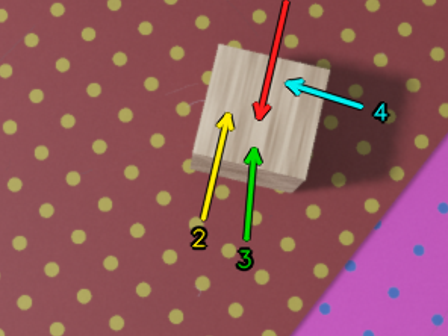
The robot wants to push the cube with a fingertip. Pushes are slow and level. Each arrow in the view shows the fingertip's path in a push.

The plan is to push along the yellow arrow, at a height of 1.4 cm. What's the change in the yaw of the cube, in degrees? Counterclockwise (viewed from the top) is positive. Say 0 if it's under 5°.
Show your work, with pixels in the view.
The push goes from (203, 218) to (228, 115).
In the view, it goes mostly up.
The center of mass is at (256, 121). Projected to the push's height, it's at (254, 125).
The push's line passes left of the center of mass.
Pushing up, left of the center of mass, turns it clockwise.
Answer: -29
